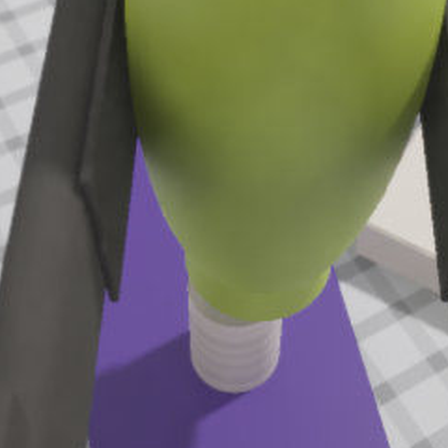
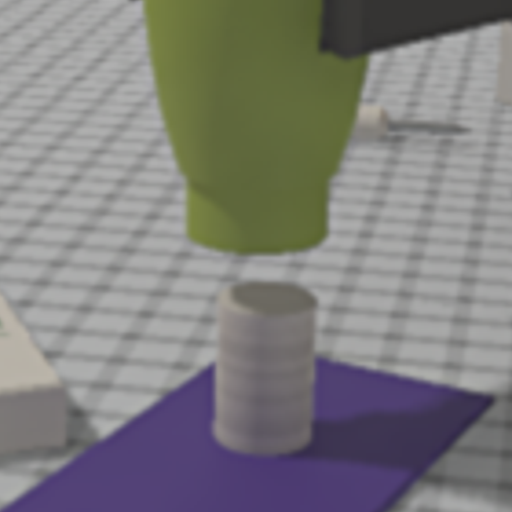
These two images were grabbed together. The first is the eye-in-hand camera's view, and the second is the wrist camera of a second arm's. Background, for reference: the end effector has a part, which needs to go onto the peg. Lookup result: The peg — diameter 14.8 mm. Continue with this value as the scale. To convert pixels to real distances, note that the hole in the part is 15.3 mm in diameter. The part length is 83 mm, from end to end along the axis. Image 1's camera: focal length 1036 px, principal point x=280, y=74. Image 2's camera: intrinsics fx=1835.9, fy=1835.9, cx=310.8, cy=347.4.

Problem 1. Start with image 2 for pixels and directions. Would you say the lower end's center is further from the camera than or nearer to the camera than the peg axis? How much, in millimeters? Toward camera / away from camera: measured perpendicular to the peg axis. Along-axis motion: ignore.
2.6 mm further
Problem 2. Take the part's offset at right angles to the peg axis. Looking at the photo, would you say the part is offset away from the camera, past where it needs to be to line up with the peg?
Yes
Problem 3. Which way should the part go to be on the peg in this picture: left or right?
right
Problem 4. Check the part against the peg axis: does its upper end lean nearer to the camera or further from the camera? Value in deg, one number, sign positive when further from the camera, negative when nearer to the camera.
1
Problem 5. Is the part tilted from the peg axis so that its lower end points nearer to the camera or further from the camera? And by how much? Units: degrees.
1° nearer
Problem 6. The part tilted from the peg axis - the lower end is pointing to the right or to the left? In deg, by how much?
1° right
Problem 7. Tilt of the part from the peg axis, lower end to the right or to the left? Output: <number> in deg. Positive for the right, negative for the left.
1
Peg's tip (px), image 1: x=236, y=283
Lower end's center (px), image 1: x=258, y=256
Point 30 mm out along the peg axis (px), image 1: x=238, y=165
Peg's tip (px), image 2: x=267, y=298
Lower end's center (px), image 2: x=257, y=234
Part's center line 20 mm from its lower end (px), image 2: x=259, y=102
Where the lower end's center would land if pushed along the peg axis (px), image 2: x=255, y=291
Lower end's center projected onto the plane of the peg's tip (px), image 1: x=256, y=288
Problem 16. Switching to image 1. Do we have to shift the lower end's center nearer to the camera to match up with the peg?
No
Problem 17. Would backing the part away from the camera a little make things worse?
No
